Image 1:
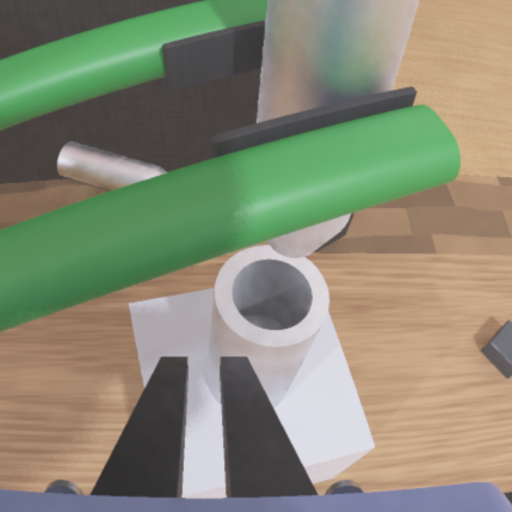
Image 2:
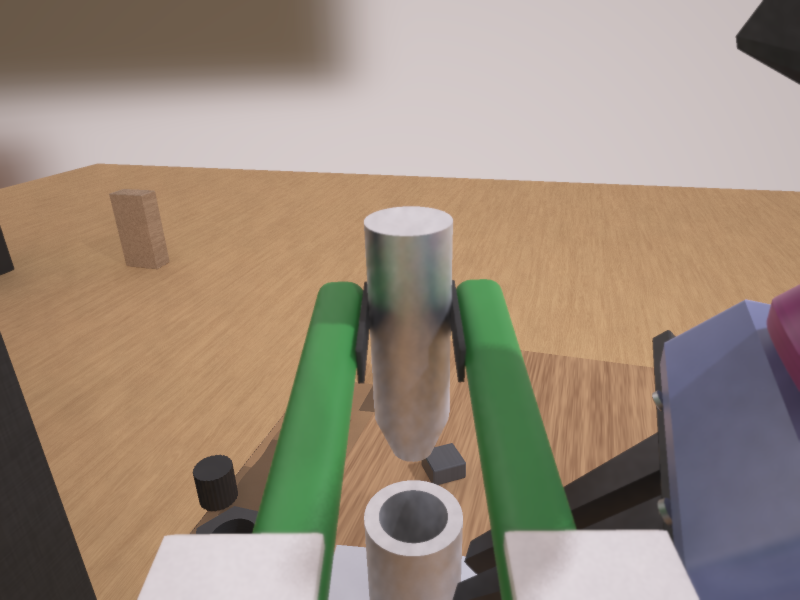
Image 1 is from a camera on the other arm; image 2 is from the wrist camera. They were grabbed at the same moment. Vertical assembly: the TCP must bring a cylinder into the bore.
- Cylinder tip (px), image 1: [292, 235]
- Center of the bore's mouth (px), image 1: [272, 293]
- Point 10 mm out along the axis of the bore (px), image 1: [278, 273]
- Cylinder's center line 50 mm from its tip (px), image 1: [332, 51]
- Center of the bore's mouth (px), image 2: [413, 515]
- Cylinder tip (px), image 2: [412, 447]
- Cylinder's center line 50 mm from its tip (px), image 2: [409, 294]
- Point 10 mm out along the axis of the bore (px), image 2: [412, 490]
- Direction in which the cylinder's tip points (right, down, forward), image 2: [0.02, 0.89, 0.46]
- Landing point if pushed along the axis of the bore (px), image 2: [413, 513]
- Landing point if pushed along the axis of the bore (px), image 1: [275, 292]
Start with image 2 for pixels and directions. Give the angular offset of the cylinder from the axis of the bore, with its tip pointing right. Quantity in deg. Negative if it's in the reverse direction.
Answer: 0
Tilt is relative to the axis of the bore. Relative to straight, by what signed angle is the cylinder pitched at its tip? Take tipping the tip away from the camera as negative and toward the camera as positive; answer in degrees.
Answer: -2°
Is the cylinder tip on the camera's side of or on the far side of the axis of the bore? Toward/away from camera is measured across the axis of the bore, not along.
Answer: Far side
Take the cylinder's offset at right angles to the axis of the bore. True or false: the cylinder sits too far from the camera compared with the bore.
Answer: True
